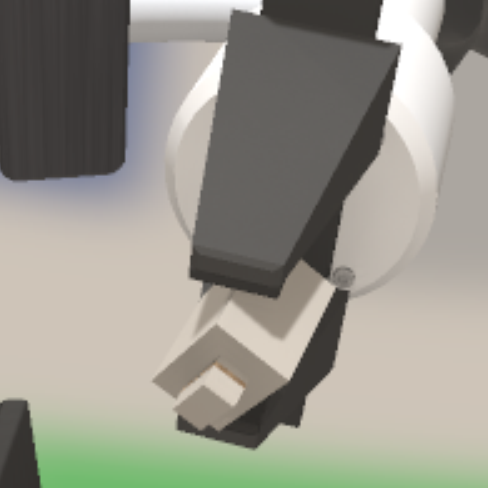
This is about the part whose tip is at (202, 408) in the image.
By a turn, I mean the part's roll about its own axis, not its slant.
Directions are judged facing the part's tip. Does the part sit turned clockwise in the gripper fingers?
yes

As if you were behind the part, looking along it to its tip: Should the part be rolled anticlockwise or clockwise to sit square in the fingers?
clockwise
